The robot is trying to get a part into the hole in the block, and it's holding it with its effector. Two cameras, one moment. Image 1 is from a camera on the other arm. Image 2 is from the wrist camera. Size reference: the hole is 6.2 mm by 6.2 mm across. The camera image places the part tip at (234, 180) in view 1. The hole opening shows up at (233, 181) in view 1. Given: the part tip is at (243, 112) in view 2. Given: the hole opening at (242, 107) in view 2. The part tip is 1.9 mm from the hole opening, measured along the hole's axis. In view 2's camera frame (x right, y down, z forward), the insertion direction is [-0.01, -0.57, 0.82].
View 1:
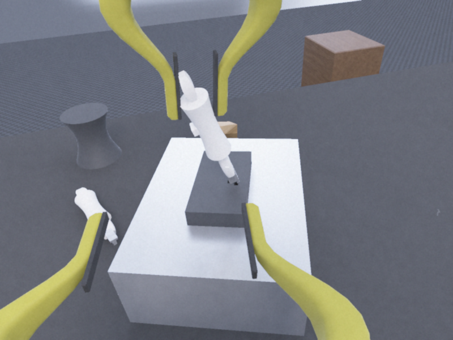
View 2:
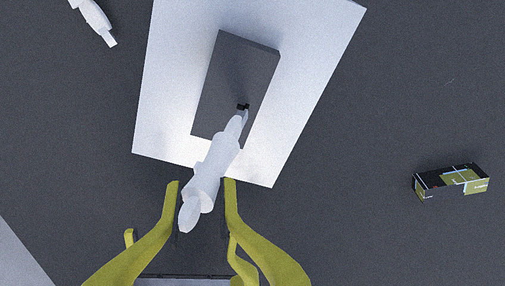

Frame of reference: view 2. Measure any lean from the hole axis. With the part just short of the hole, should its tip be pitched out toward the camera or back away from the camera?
Back away from the camera
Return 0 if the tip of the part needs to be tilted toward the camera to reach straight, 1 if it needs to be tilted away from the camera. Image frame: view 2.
1
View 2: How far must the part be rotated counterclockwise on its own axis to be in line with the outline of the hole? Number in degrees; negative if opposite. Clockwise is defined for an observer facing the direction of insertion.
-19.6
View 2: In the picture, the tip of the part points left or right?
right
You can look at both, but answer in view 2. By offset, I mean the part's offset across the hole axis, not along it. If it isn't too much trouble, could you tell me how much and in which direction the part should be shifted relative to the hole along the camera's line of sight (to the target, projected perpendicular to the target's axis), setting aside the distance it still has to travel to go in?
1.9 mm toward the camera
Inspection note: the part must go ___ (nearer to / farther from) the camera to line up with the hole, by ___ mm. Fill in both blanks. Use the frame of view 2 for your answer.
Nearer to, 1.9 mm
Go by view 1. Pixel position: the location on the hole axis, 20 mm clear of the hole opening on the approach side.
(231, 152)
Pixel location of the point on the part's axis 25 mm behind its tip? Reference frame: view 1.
(219, 151)
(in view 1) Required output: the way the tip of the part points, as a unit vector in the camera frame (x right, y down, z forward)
[0.31, 0.63, 0.71]
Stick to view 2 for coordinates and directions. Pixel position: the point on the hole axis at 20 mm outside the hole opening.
(242, 127)
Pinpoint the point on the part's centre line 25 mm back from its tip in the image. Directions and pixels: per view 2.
(227, 142)
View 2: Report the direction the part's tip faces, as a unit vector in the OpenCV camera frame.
[0.28, -0.65, 0.71]
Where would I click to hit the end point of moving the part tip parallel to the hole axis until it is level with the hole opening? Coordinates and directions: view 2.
(243, 110)
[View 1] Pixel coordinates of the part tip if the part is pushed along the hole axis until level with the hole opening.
(234, 183)
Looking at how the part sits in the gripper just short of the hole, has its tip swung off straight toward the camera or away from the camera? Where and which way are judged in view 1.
Its tip has swung 11.0° away from the camera.
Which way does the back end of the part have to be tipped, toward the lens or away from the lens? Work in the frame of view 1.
Away from the lens
